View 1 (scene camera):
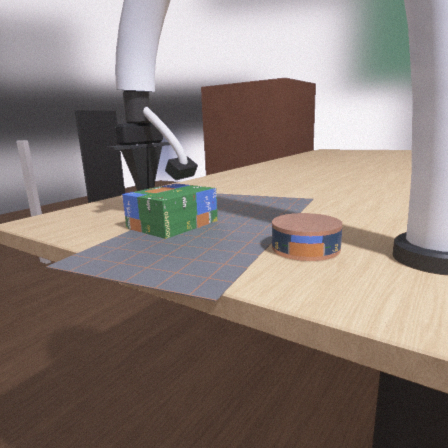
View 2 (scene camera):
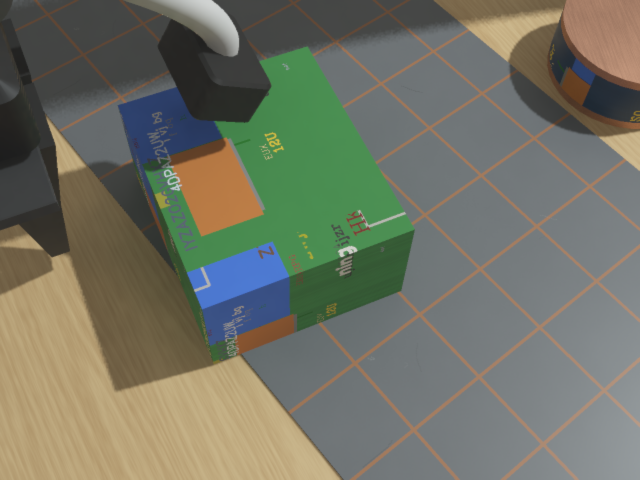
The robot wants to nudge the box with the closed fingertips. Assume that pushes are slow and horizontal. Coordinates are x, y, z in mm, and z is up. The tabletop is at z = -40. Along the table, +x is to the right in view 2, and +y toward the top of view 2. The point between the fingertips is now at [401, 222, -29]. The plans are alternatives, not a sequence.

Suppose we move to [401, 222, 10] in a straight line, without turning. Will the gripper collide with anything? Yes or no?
No

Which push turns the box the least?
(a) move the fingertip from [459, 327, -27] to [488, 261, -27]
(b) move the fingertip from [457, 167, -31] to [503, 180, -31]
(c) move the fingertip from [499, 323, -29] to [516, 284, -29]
(a)

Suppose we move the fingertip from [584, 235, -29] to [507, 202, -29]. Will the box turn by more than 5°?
Yes.

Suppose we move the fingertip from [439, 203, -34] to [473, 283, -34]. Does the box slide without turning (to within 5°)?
No

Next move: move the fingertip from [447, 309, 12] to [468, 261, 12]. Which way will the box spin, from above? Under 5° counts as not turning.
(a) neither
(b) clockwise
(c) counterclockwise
c
